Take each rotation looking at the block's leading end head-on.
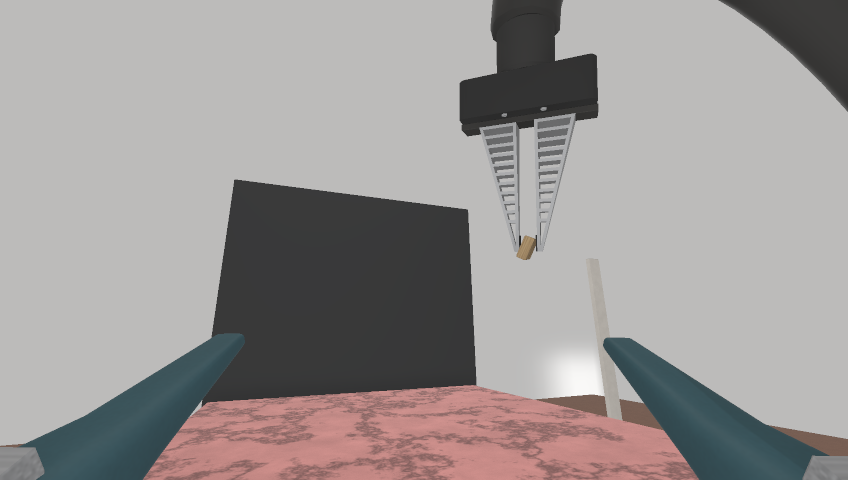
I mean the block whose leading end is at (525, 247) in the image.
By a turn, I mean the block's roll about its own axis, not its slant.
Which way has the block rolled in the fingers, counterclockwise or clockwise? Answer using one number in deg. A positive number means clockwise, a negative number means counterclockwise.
23

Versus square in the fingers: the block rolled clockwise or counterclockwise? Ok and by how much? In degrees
23° clockwise
